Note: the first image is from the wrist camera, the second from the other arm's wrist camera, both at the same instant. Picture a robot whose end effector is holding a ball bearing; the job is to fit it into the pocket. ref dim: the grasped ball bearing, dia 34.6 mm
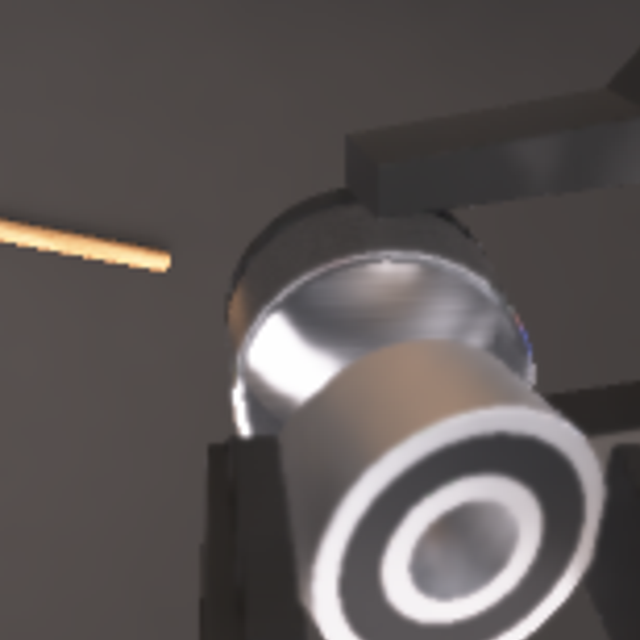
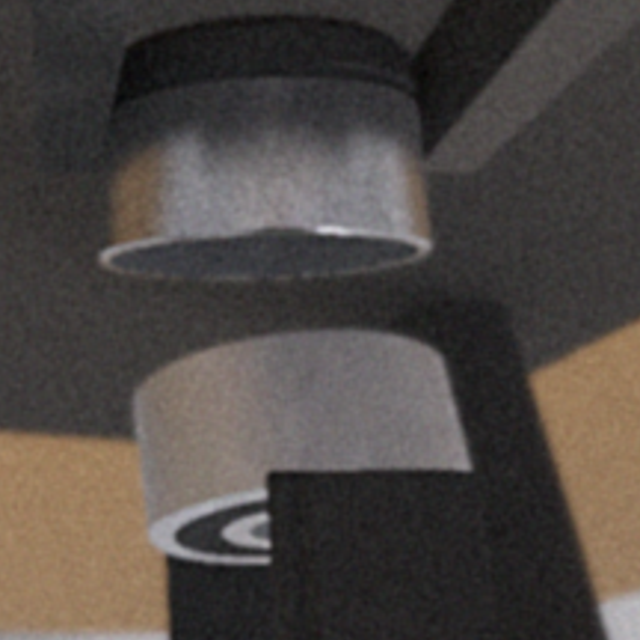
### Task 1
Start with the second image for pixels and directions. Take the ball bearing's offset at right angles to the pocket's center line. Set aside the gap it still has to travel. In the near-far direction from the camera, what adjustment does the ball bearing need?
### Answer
Move it nearer the camera.
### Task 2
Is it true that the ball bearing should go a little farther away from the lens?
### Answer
No
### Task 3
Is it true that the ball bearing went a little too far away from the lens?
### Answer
Yes
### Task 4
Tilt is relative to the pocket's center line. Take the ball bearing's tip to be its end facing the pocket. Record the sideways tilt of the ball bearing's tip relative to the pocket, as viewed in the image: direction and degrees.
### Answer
Left, 6°
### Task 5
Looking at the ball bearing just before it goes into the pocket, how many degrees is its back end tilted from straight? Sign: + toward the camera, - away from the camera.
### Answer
+17°
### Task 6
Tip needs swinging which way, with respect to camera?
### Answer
Toward the camera.
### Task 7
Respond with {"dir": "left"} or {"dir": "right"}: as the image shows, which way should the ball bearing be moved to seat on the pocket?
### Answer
{"dir": "left"}
